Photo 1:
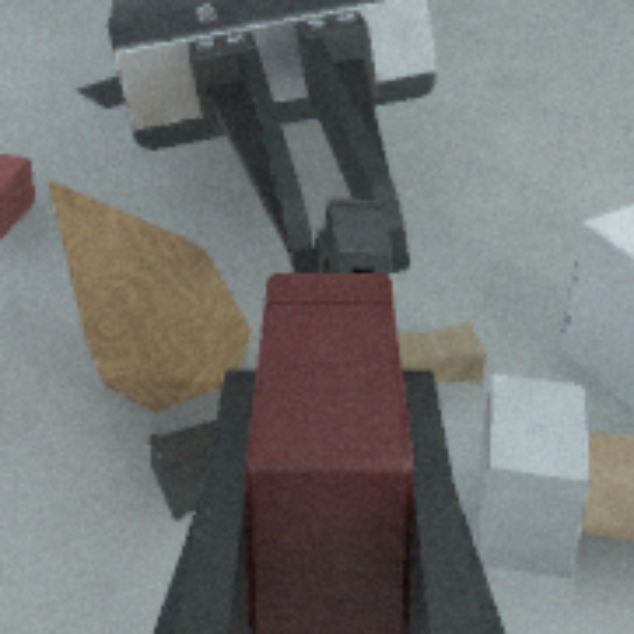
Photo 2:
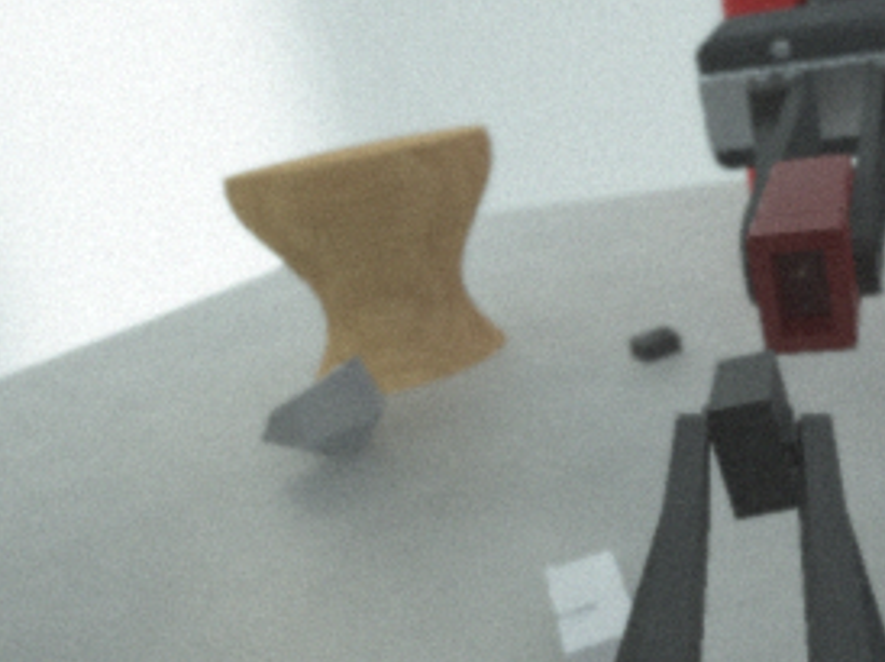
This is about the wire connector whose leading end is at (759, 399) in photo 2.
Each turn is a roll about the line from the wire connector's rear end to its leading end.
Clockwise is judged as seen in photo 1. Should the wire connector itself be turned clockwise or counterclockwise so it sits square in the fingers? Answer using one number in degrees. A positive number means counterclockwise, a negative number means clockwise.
14.8
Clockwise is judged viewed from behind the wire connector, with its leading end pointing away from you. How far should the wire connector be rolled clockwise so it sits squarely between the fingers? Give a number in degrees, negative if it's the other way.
14.8
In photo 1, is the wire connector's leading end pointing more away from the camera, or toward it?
Toward
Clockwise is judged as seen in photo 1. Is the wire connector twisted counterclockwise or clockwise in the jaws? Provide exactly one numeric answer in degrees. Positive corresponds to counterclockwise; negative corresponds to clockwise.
-14.8
